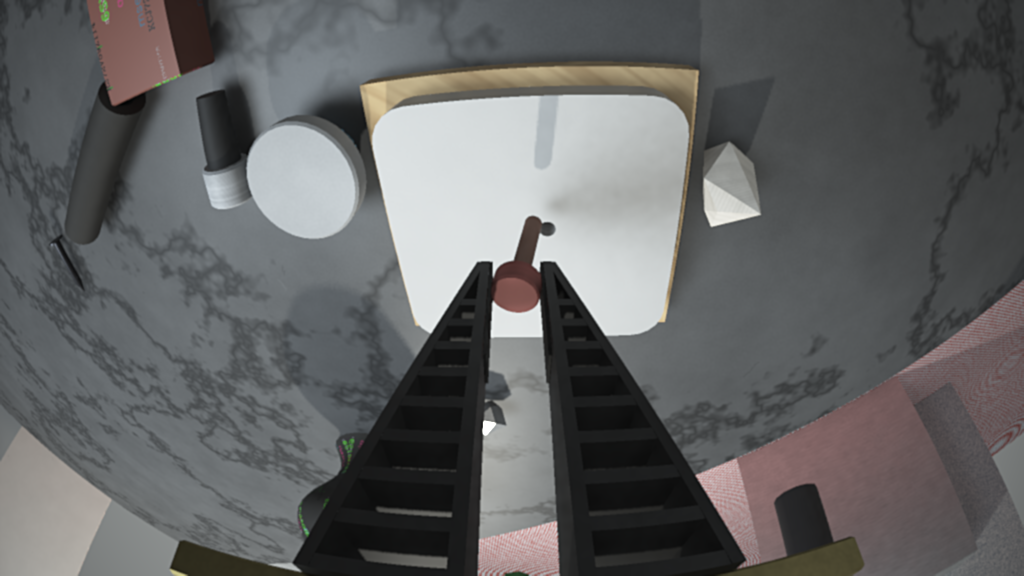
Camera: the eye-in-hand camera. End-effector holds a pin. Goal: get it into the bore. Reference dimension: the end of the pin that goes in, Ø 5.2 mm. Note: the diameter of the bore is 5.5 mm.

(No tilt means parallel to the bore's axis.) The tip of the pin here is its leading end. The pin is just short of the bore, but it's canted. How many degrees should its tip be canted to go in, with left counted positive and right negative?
+7.1°
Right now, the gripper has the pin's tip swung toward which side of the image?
Right
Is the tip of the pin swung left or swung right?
It's swung right.
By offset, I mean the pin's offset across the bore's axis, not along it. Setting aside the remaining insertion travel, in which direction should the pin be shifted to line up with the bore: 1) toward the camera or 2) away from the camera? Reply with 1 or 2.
2
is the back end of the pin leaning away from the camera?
yes
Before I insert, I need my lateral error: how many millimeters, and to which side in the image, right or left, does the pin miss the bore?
4 mm, left
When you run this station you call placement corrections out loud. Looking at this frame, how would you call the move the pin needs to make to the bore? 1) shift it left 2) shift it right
2
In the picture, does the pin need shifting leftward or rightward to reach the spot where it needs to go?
It needs shifting rightward.
